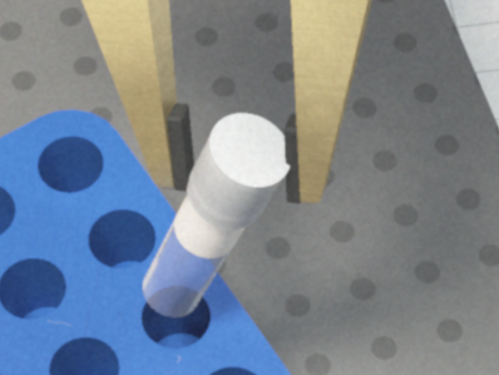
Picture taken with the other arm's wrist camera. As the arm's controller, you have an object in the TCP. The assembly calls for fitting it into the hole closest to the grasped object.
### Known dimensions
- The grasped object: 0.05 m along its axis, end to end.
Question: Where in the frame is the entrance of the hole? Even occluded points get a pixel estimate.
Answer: (176, 316)
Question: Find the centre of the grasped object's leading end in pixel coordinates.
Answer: (169, 292)
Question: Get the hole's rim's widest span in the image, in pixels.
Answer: 69 px
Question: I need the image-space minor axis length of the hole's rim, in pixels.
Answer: 62 px
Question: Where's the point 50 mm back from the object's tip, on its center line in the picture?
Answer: (250, 150)
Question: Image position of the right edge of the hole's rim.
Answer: (210, 313)
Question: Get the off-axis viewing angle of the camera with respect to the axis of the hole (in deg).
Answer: 27 deg
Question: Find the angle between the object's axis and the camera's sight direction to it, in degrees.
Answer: 31 deg
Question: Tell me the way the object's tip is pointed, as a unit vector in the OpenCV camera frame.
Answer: [-0.29, 0.36, 0.89]
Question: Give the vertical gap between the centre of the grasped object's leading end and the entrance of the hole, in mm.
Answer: 10 mm
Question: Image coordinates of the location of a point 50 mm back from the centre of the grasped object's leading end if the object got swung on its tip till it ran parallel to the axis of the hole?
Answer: (153, 145)
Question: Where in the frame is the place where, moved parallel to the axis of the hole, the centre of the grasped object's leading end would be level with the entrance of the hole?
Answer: (172, 315)
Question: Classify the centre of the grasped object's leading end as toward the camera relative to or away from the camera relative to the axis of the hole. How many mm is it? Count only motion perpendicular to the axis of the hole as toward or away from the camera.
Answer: 0 mm
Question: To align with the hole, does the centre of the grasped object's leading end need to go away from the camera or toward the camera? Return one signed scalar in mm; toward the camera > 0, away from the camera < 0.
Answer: 0
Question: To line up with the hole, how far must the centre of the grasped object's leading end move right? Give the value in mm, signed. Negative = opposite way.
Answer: 1
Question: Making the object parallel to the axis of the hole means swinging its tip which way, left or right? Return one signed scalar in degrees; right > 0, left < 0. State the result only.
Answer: 18
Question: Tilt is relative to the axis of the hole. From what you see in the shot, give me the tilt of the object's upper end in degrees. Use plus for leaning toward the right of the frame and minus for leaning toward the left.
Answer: 18°
